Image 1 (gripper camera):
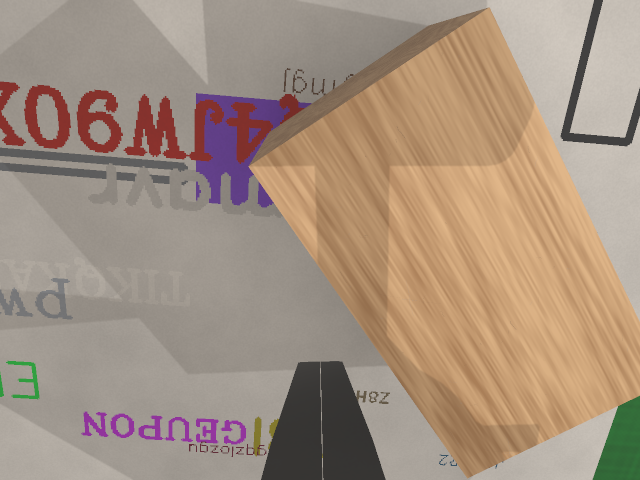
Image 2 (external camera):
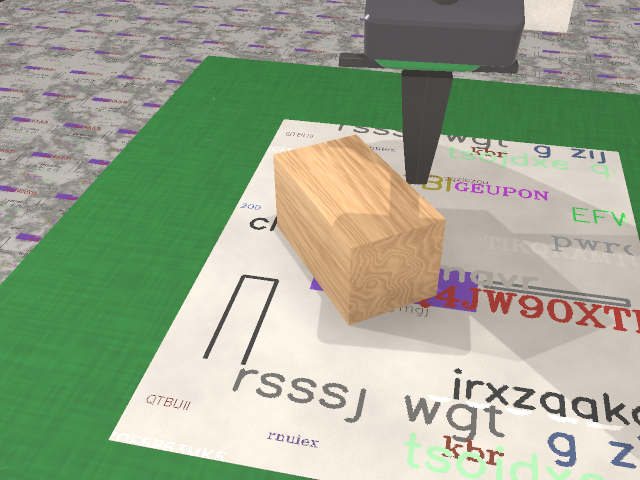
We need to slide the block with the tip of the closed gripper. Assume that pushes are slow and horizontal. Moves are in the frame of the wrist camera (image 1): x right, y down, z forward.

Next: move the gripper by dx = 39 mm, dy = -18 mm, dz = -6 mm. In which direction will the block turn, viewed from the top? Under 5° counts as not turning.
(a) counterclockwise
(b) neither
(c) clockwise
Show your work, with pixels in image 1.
The push goes from (320, 366) to (444, 313).
In image 1, it goes mostly right.
The center of mass is at (447, 243). Projected to the push's height, it's at (455, 254).
The push's line passes below the center of mass.
Pushing right, below the center of mass, turns it counterclockwise.
Answer: a

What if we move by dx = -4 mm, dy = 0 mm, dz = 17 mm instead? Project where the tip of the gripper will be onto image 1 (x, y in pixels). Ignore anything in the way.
(308, 354)

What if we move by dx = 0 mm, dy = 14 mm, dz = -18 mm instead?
(320, 431)

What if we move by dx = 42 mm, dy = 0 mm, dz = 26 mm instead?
(432, 348)

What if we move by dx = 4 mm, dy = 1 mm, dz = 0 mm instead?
(332, 369)

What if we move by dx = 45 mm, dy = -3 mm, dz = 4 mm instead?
(457, 354)
